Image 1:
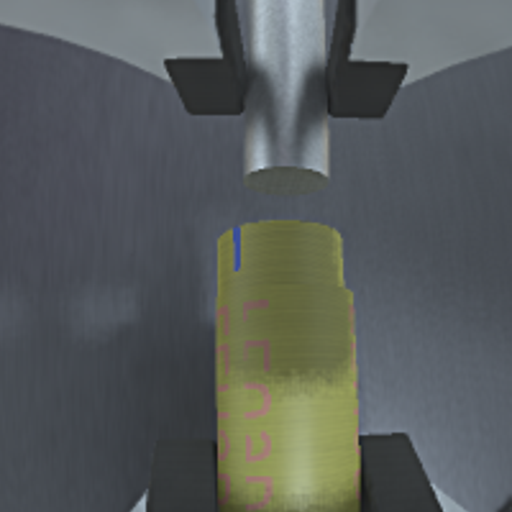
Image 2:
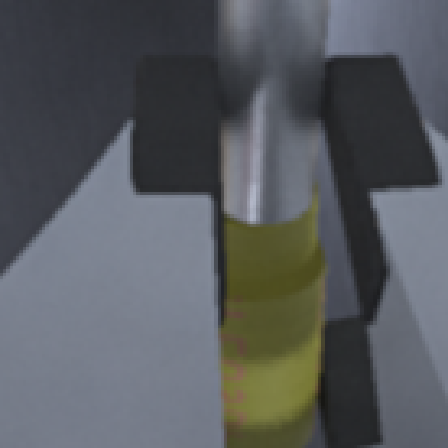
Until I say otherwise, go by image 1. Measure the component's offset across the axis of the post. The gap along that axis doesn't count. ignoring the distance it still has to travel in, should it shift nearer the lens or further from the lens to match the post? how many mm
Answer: nearer the lens, 8 mm

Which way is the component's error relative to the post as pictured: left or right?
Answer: Left

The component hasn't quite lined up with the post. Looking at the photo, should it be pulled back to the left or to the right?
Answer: It should be pulled back to the right.

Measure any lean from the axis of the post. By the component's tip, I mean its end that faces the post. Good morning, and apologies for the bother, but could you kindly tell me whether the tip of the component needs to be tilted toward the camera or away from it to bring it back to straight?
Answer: Toward

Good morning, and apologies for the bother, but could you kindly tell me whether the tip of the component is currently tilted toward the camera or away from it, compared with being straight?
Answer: Away

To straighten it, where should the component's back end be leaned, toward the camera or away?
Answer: It should be leaned away from the camera.

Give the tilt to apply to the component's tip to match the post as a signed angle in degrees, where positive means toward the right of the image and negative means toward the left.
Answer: +3°

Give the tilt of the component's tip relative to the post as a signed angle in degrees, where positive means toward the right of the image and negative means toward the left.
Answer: -3°

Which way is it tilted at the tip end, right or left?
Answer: left
